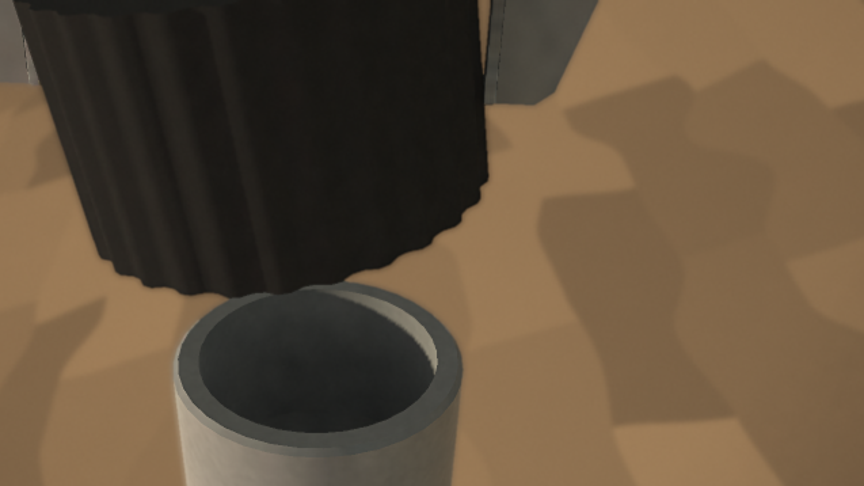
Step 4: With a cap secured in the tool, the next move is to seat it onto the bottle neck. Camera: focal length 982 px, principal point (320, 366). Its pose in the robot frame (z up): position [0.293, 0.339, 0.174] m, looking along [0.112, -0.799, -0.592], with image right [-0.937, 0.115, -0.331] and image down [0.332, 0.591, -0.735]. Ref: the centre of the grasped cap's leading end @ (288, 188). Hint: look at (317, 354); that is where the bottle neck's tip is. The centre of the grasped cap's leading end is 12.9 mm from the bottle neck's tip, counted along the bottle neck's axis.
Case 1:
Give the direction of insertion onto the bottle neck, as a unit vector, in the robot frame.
[0.32, -0.02, -0.95]
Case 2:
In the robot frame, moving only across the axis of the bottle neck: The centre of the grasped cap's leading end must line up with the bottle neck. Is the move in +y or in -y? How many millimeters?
+y, 1 mm
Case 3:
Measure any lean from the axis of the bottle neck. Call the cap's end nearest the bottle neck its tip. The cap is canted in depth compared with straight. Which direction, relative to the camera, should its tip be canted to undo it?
Away from the camera
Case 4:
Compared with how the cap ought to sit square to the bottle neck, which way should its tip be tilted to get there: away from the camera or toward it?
Away from the camera
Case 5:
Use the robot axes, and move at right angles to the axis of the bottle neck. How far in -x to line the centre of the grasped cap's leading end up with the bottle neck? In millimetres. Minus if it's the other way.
+2
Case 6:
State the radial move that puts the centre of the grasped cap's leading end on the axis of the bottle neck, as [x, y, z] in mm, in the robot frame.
[-1.6, 0.6, -0.6]
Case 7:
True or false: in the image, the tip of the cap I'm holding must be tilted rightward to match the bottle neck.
False
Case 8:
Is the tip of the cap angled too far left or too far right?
Too far right
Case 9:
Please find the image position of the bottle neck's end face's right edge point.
(456, 351)
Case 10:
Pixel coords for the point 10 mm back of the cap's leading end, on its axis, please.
(257, 32)
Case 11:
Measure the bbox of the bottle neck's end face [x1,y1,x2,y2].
[178, 279, 457, 447]
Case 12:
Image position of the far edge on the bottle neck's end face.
(315, 279)
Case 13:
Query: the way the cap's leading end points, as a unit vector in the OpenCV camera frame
[0.16, 0.80, 0.58]
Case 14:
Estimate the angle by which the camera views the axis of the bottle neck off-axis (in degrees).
53°
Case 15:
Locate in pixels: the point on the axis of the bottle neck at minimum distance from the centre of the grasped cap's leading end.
(316, 191)
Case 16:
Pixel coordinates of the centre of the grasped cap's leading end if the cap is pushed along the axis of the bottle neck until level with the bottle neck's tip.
(293, 351)
